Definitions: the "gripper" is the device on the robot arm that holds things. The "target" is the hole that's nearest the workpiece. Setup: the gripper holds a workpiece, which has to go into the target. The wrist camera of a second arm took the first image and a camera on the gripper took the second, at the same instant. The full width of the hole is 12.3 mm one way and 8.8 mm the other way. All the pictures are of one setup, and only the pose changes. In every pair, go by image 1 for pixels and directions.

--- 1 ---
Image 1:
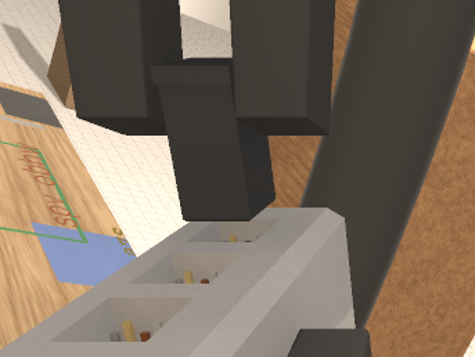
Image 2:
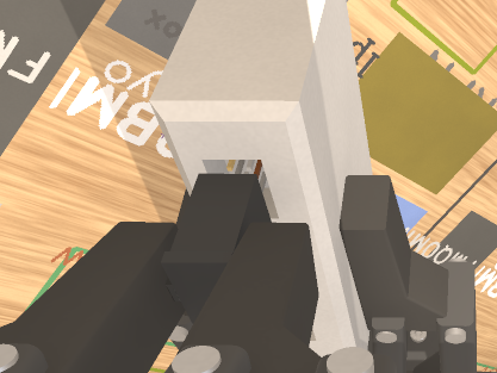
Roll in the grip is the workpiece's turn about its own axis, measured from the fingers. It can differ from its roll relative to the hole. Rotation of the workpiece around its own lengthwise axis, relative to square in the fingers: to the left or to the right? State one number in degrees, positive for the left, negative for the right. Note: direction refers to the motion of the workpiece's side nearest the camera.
0
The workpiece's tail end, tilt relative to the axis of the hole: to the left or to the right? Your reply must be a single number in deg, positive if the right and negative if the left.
0
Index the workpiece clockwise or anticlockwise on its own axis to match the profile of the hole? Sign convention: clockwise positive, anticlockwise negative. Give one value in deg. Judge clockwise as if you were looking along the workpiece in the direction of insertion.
0
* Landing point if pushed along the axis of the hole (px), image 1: [235, 230]
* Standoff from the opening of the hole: 3 mm

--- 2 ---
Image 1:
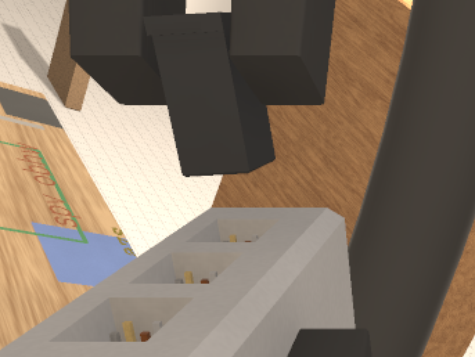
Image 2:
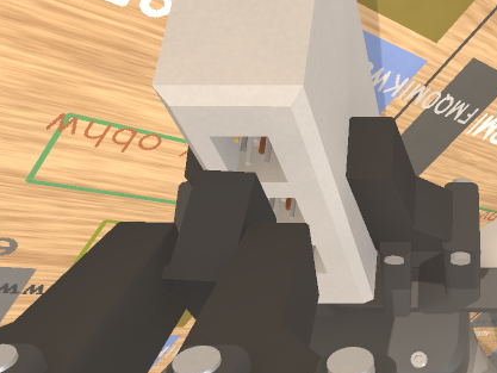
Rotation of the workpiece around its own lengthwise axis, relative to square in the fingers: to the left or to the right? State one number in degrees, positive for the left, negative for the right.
0
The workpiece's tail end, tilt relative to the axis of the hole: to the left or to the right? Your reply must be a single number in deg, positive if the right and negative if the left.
-2
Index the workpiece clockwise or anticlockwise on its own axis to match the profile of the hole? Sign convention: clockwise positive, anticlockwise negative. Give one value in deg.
0
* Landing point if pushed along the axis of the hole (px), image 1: [240, 225]
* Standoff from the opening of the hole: 8 mm
